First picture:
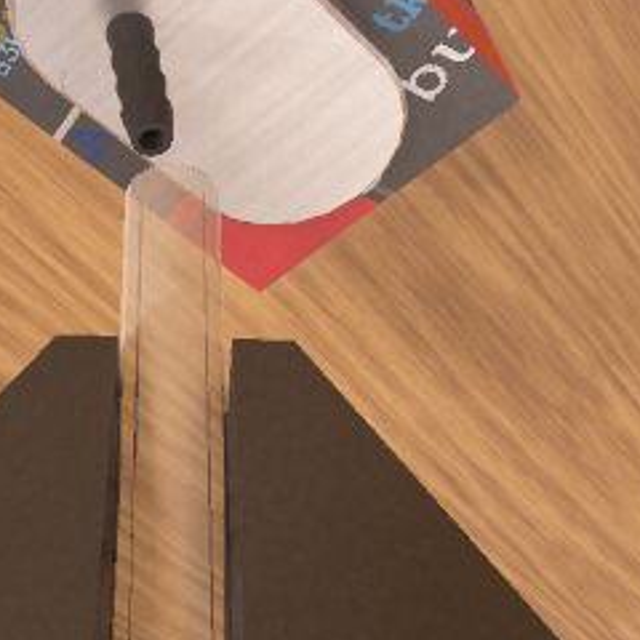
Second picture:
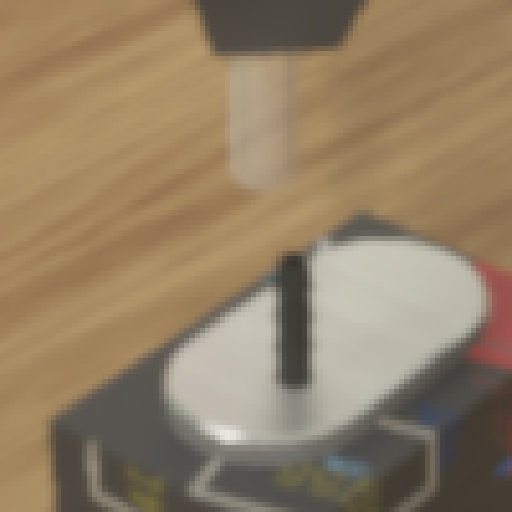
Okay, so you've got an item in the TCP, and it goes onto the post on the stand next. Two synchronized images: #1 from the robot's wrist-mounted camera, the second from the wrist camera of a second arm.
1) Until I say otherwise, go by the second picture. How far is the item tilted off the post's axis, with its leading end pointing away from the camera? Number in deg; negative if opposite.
8

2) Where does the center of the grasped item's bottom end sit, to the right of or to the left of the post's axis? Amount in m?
0.0028 m left
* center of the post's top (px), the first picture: [152, 140]
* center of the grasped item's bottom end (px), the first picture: [172, 197]
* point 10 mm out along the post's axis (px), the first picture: [169, 222]
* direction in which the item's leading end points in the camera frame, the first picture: [0.01, -0.72, 0.69]
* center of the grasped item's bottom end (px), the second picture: [265, 172]
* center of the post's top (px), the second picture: [293, 259]
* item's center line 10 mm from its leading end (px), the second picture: [264, 93]
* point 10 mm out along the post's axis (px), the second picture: [292, 176]
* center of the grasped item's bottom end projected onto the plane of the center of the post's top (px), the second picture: [266, 261]
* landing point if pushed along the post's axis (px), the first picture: [153, 110]
